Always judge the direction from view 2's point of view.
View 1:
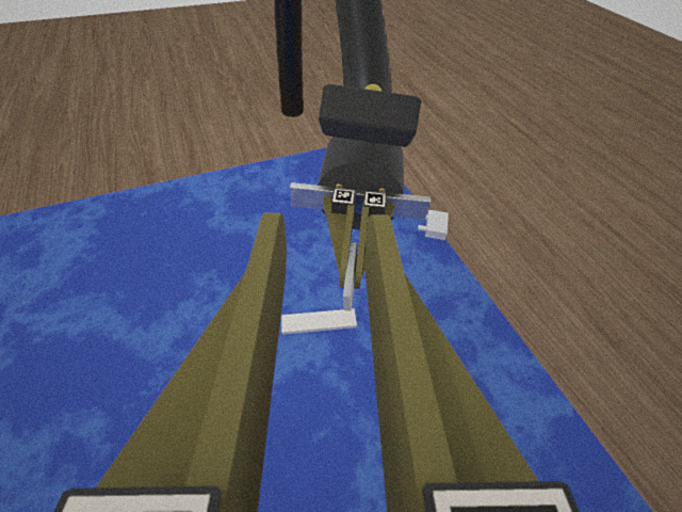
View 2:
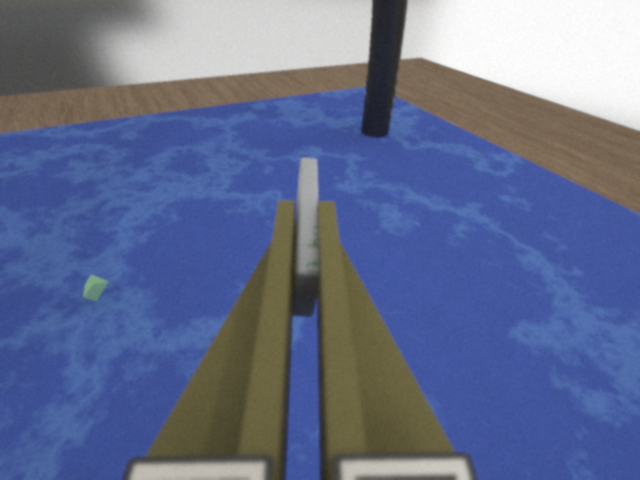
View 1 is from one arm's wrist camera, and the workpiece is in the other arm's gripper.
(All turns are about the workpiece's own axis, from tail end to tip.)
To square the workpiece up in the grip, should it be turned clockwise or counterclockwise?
counterclockwise
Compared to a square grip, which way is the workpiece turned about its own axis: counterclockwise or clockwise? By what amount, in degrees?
clockwise, 5°
